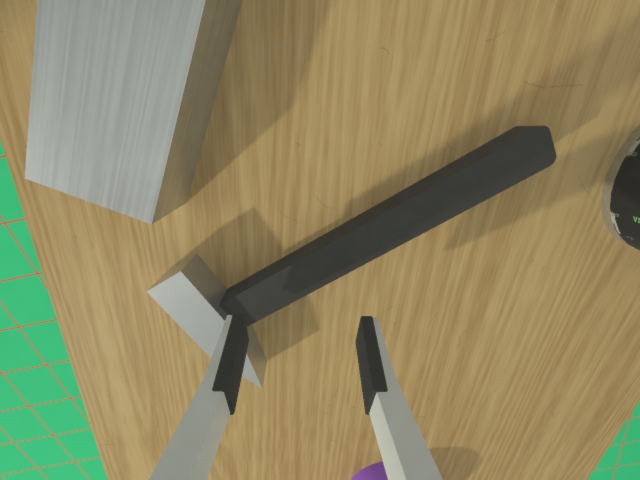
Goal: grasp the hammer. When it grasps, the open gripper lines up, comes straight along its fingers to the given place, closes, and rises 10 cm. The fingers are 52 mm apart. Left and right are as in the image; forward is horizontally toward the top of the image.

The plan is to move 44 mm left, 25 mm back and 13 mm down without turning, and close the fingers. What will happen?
It slips out of the fingers as they lift.
